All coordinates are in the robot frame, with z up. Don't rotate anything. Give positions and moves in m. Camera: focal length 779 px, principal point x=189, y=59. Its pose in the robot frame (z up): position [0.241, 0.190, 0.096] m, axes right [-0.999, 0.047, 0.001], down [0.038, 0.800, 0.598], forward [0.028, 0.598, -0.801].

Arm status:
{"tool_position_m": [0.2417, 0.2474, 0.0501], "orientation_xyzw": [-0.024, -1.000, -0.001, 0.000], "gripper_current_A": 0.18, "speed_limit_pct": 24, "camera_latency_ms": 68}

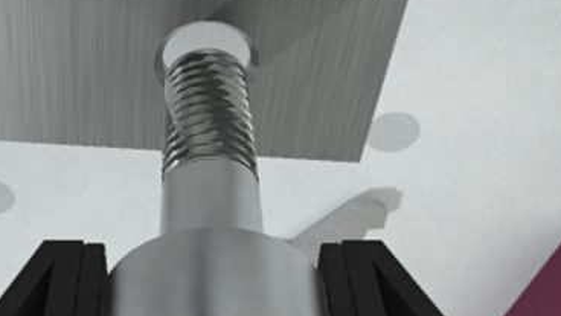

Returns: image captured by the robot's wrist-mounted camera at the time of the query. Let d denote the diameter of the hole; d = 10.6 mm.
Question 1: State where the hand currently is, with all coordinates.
[0.2417, 0.2474, 0.0501]
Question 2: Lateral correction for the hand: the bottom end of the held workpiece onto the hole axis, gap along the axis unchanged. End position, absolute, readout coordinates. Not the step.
[0.2417, 0.2473, 0.0501]
